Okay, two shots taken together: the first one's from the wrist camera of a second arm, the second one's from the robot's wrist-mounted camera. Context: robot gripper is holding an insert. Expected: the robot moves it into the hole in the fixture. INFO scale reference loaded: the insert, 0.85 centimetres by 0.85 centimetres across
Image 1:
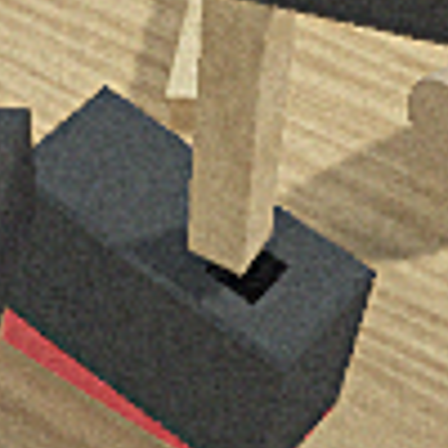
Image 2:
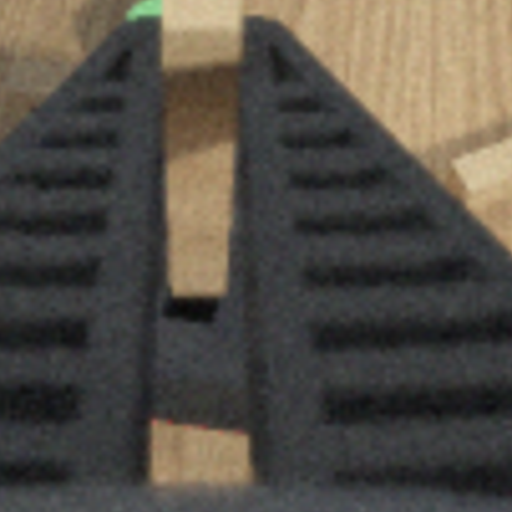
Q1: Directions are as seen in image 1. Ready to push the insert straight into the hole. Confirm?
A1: No. Swing the insert's back end 3° right, pivoting on its tip. Twist it 9° clockwise, as seen from its back end. Move the insert 3 mm right and 2 mm towards the camera. Then slide it straight in.

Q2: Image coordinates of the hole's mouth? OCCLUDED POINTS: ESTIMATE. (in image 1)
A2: (247, 268)

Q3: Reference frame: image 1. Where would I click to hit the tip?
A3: (229, 240)

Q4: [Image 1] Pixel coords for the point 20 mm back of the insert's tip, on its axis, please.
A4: (237, 149)

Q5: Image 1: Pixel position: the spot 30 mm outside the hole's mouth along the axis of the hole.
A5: (271, 136)

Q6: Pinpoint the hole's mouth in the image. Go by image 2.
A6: (191, 296)

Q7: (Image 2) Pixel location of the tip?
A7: (198, 270)

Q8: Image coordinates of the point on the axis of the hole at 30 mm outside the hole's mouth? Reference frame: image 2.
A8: (190, 234)

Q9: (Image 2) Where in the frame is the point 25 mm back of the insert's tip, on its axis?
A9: (199, 207)

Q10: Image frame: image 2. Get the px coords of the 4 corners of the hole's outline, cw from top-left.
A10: (169, 266), (222, 274), (214, 325), (160, 317)

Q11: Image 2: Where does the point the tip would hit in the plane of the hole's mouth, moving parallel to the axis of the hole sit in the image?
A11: (198, 274)

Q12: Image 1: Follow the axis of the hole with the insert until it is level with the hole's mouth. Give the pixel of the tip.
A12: (228, 251)
